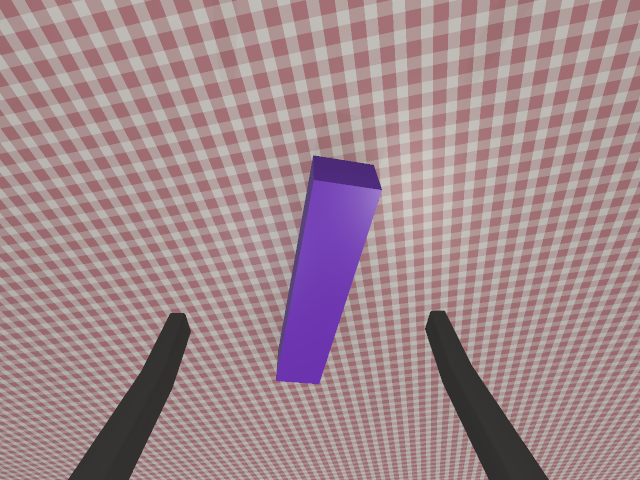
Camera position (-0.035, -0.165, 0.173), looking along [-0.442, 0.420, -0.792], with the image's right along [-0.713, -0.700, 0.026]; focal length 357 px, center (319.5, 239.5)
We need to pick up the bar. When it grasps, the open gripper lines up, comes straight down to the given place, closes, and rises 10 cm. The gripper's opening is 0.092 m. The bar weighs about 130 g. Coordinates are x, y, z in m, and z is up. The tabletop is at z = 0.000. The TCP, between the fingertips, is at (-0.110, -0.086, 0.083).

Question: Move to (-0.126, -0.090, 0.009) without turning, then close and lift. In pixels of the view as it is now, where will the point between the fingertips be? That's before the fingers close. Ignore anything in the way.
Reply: (333, 227)

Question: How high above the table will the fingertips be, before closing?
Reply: 0.009 m

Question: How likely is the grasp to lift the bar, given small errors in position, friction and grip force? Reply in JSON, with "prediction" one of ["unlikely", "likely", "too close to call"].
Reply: {"prediction": "likely"}

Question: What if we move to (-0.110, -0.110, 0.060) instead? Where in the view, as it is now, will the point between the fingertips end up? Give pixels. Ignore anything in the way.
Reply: (349, 248)

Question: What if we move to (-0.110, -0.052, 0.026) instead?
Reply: (266, 269)
